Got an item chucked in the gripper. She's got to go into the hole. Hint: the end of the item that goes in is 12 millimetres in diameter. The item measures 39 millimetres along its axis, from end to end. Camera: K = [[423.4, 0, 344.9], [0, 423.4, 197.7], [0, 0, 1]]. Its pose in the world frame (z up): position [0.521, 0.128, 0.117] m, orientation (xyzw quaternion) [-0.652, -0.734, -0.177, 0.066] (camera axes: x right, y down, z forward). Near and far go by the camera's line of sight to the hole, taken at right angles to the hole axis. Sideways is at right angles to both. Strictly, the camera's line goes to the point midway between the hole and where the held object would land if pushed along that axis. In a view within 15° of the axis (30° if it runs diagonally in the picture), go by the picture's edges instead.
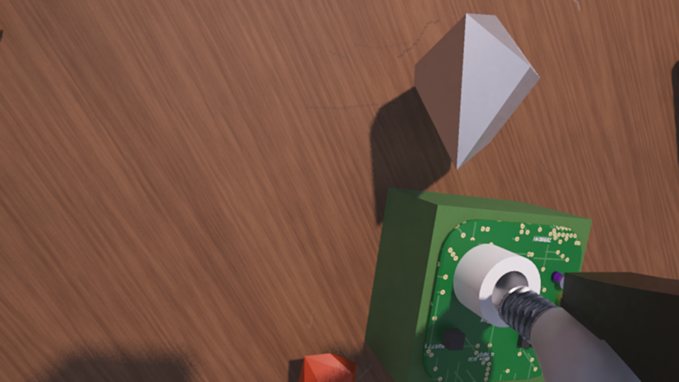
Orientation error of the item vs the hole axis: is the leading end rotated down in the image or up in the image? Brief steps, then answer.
Leading end at (514, 303)
30 mm back along its center line: (616, 378)
If it were straight, that would be at (615, 361)
The difference has a component of 14.4 px down in the image
At about 4.77 px/mm, that's 14.4 / 4.77 = 3.0 mm
Its tail end leans asin(3.0 / 30) = 6° that way, so its leading end points up in the image
Answer: Up
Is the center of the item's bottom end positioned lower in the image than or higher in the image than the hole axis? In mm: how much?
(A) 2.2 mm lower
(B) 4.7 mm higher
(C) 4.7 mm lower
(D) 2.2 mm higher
A
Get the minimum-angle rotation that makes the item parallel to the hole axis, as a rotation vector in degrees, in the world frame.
[4, -8, 0]
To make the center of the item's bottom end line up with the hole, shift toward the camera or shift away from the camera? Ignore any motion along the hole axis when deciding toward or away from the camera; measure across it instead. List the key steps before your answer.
Leading end at (514, 303), hole at (510, 292)
Gap along the axis ≈ 6.5 mm
Pushed straight in, it lands at (498, 294)
Its miss has a component of 9.3 px toward the camera
Scale that way ≈ 2.64 px/mm
Offset = 9.3 / 2.64 = 3.5 mm
Answer: Away
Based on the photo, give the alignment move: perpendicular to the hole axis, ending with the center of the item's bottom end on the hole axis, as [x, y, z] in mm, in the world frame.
[-0.6, 4.1, 0.0]
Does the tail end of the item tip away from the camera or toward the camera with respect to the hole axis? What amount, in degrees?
6° away
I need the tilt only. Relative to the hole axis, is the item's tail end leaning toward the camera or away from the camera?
Away
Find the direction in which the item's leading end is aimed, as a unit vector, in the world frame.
[-0.14, -0.06, -0.99]
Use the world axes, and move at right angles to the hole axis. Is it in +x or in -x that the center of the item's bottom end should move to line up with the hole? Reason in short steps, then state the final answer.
Move down in the image ≈ -2.2 mm, along [0.92, -0.39, 0.00]
Move away from the camera ≈ 3.5 mm, along [0.39, 0.92, 0.00]
x: -2.2 × 0.92 + 3.5 × 0.39 = -0.7 mm
Answer: -x
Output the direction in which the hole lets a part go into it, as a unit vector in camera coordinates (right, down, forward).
[-0.33, -0.17, 0.93]
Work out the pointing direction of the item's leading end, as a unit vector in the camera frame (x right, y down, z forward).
[-0.37, -0.31, 0.88]
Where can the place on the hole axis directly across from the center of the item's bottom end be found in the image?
(526, 301)
